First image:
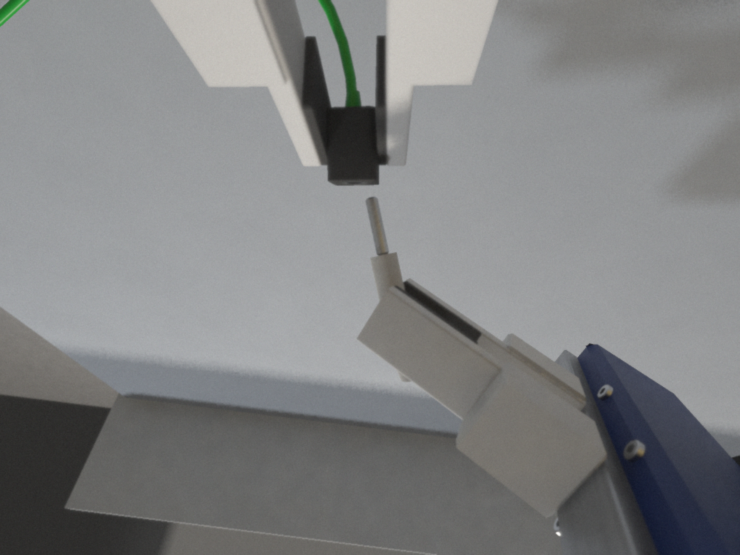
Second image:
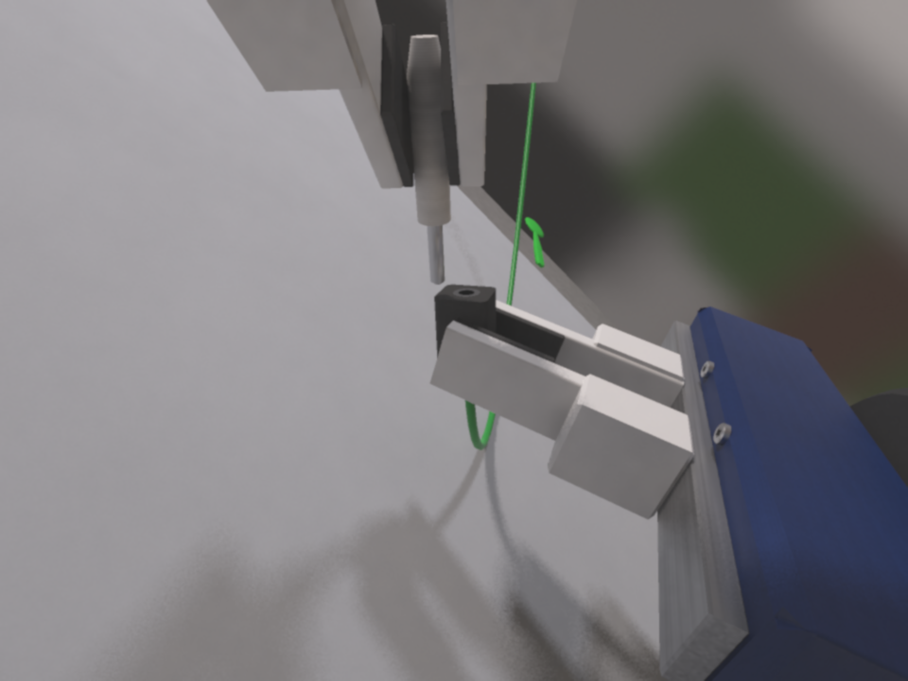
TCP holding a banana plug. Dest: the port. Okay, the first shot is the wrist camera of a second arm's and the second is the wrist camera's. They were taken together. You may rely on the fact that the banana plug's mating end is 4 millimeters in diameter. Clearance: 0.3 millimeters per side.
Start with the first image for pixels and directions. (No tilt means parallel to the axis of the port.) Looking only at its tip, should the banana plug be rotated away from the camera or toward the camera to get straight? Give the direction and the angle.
Toward the camera, 5°
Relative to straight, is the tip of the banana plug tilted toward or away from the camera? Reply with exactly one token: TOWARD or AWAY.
AWAY
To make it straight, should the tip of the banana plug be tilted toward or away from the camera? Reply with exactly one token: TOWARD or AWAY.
TOWARD
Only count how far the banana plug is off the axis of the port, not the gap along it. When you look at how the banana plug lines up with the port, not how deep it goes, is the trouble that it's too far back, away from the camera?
Yes
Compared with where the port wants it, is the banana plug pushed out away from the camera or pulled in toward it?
Pushed out
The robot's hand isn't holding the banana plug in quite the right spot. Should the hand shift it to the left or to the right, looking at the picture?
It should shift it to the left.
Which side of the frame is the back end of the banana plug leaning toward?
Right
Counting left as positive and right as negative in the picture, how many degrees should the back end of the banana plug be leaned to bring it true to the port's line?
12°
